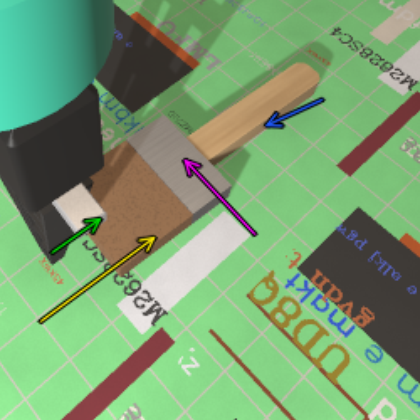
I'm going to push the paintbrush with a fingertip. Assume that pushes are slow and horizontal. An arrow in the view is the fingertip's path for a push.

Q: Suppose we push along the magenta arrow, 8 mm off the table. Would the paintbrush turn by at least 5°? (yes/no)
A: no
